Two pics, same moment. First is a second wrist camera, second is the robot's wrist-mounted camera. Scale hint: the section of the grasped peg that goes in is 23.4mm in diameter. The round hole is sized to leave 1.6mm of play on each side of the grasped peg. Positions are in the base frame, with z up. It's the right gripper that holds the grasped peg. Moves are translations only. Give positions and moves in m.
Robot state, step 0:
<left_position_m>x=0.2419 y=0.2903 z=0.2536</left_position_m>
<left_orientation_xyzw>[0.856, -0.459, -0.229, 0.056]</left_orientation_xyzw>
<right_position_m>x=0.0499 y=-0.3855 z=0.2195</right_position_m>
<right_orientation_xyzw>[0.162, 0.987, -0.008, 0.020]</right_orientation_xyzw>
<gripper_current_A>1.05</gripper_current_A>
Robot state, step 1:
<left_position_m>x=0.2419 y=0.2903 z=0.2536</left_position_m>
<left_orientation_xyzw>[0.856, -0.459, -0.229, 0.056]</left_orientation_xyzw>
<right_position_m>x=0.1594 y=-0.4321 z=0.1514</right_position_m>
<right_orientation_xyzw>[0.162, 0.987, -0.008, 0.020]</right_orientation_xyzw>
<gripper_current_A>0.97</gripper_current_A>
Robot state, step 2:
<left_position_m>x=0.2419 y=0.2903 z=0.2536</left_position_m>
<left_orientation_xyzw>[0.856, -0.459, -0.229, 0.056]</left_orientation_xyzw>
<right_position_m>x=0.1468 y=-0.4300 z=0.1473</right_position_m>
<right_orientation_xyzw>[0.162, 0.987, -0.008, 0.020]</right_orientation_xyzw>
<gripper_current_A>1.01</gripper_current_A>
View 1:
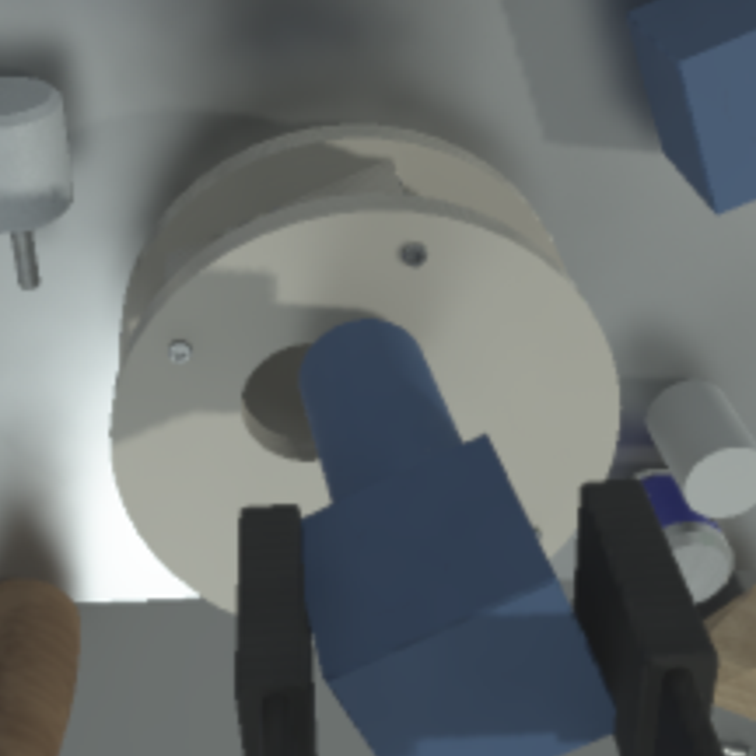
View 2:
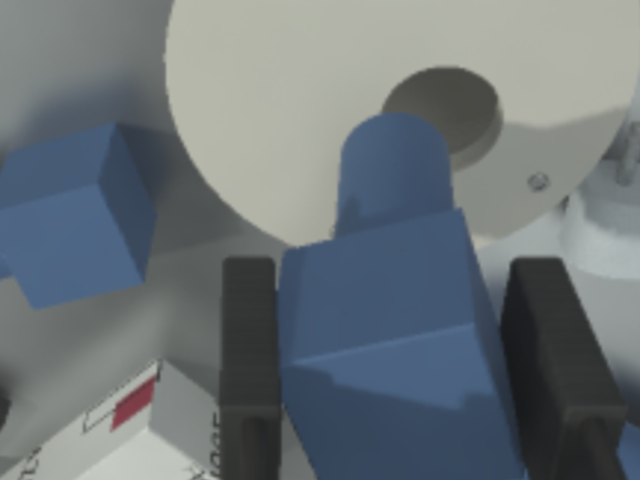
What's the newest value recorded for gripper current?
1.01 A
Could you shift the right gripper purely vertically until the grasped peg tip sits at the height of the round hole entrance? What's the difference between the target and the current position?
x=0.0000 y=0.0000 z=-0.0020
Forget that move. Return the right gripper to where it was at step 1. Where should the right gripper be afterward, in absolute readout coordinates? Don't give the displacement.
x=0.1594 y=-0.4321 z=0.1514
